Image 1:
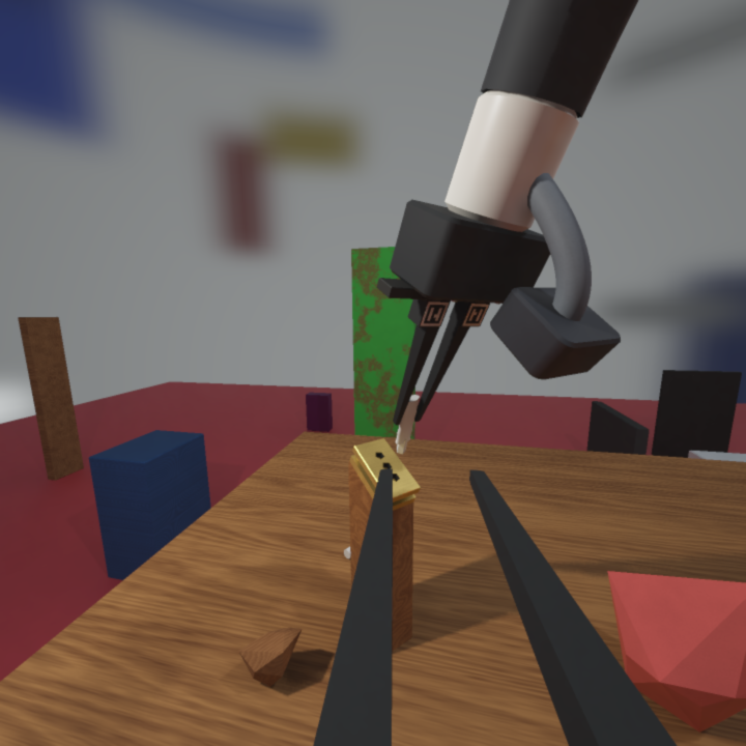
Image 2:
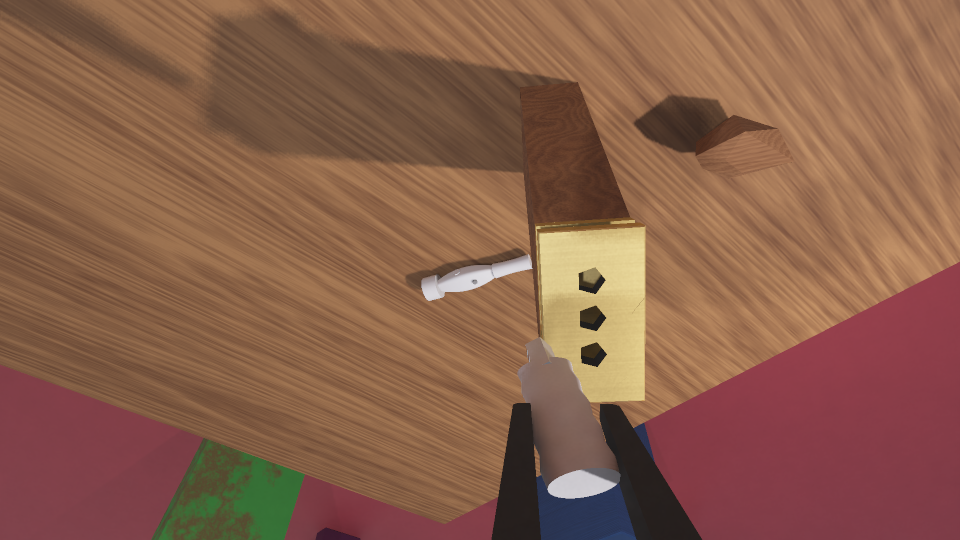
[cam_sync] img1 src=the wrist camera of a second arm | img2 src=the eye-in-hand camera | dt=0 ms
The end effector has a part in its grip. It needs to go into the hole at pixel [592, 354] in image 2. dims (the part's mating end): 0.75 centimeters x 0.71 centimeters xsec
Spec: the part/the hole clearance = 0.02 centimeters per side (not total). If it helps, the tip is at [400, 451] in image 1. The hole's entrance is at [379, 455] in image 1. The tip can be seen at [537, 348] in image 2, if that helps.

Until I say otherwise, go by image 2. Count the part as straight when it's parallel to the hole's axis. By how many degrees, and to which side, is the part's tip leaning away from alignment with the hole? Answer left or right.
5 degrees, left
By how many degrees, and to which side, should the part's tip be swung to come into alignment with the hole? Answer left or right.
5 degrees, right
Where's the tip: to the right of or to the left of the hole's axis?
left
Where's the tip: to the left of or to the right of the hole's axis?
left
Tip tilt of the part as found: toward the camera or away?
As found, the tip is tilted 5° toward the camera.
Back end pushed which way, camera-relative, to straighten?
Toward the camera.
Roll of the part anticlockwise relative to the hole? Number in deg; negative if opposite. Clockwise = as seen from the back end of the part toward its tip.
6
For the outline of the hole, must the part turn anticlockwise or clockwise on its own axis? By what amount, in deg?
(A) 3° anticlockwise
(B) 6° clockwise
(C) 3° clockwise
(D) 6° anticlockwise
B
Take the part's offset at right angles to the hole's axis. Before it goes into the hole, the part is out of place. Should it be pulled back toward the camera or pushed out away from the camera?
Pushed out
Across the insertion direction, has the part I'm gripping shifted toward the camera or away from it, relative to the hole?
It has shifted toward the camera.
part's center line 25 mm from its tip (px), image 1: [405, 427]
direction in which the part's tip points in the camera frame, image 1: [-0.11, 0.84, 0.53]
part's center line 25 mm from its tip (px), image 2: [554, 396]
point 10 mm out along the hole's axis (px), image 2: [598, 369]
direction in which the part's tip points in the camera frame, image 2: [-0.05, -0.29, 0.95]
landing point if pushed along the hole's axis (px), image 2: [536, 342]
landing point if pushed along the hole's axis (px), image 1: [399, 454]
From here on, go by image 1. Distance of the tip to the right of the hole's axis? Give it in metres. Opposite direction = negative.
0.0144
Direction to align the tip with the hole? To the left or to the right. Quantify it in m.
left, 0.0144 m
